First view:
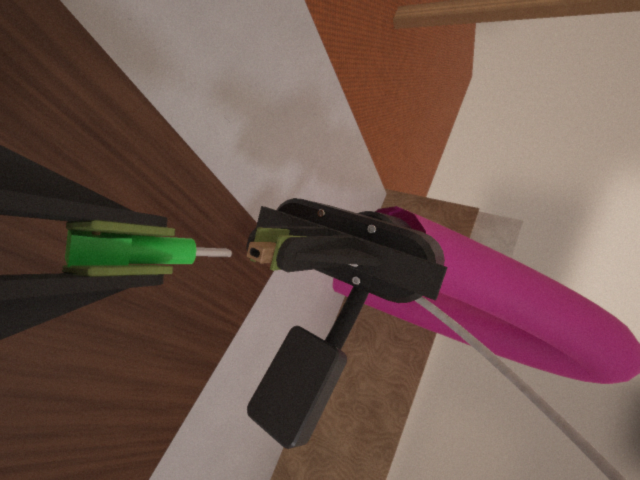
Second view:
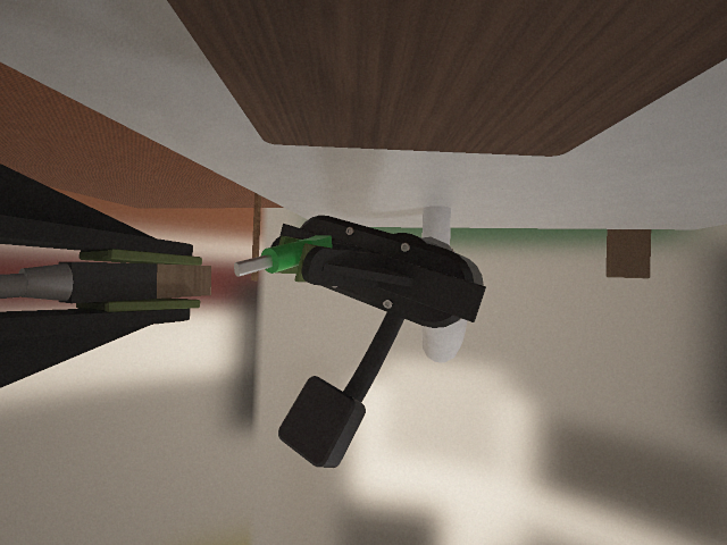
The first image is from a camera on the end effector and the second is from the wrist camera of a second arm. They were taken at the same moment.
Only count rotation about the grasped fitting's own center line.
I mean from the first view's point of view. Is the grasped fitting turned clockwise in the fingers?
yes

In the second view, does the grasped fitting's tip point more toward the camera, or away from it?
toward

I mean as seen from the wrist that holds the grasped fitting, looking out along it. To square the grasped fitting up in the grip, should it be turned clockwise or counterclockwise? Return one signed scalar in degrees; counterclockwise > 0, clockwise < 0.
14
